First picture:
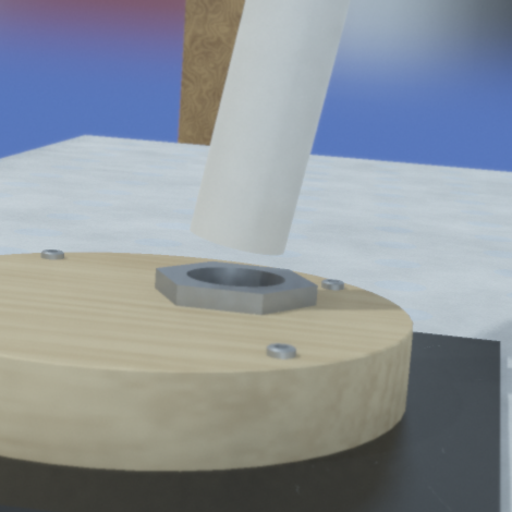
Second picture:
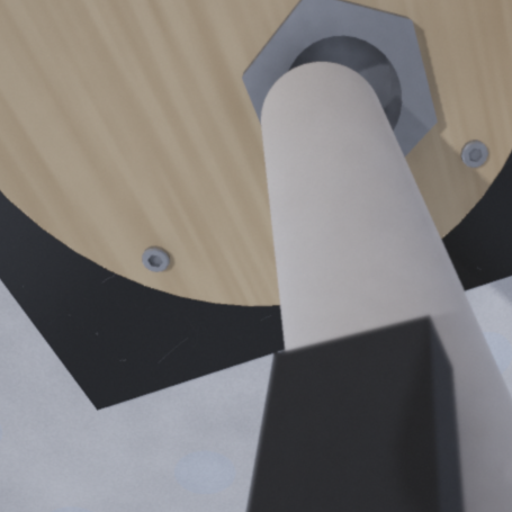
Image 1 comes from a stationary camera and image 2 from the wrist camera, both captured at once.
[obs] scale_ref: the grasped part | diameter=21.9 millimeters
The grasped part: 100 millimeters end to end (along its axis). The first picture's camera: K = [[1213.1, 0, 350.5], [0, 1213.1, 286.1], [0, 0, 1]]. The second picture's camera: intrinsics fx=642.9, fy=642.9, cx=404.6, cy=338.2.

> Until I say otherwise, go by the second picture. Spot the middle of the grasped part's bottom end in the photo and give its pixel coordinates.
(322, 124)
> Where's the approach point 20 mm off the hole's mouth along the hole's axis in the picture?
(351, 127)
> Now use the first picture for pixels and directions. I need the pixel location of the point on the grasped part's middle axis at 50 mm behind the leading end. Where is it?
(292, 21)
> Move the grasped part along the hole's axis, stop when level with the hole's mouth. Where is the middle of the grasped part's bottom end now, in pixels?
(234, 280)
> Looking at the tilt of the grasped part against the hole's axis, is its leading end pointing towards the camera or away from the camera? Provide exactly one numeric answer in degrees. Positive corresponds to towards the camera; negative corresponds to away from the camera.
-1
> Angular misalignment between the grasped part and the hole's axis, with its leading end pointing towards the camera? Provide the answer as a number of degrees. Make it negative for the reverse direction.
-1
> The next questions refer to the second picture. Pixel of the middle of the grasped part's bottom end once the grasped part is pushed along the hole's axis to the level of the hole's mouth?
(320, 111)
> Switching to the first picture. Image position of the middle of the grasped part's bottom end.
(237, 240)
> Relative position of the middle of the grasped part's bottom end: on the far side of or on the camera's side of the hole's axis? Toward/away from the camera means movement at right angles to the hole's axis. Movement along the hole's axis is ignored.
Camera's side
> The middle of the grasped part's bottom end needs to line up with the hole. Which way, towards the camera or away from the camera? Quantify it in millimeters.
Away, 4.8 mm
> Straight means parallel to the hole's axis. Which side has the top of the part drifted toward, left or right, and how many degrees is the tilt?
Right, 10°
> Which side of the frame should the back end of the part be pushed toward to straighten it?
Left
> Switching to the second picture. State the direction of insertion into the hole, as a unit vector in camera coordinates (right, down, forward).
[-0.15, -0.54, 0.83]
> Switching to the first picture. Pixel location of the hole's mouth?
(236, 276)
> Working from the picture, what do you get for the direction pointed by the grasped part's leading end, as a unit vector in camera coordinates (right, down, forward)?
[-0.26, 0.95, 0.19]
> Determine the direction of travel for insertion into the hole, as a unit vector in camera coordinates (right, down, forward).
[-0.08, 0.98, 0.19]
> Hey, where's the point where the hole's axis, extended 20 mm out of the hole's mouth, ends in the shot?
(242, 190)
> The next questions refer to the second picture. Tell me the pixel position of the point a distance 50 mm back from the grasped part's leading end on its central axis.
(368, 292)
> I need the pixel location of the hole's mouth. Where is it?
(343, 100)
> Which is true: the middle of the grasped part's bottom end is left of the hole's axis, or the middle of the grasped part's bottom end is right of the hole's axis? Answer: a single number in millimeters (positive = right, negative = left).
-4.5
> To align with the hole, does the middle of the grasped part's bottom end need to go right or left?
Right
